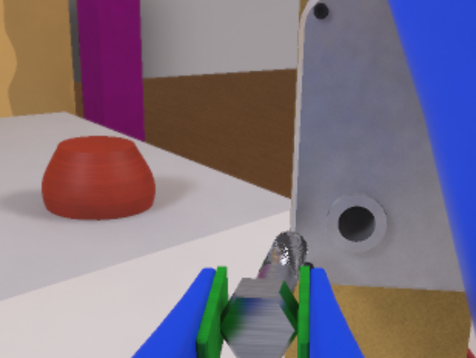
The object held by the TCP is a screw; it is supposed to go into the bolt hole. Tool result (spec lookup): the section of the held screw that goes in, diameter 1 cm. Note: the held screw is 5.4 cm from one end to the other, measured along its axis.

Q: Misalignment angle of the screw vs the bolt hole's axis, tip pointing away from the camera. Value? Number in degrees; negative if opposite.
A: 3
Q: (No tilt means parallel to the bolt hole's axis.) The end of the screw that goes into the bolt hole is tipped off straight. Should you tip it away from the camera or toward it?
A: toward
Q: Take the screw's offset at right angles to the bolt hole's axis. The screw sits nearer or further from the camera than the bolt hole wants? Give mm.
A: Further, 4 mm.
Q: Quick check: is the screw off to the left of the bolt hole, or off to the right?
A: It's off to the left.
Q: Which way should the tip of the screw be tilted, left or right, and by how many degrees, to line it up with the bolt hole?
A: Left, 5 degrees
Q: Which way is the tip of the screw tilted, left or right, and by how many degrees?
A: Right, 5 degrees
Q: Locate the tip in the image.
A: [290, 247]
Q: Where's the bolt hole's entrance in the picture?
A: [356, 224]
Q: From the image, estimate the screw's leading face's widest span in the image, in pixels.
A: 35 px
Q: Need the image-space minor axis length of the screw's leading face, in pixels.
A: 33 px
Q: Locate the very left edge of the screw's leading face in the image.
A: [273, 247]
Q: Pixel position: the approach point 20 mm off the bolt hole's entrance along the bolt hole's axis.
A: [360, 249]
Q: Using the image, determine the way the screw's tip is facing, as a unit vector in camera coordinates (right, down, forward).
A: [0.10, -0.32, 0.94]
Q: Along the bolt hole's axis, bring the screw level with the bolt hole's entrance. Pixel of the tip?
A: [291, 236]
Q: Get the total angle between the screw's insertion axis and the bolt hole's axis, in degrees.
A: 6 deg
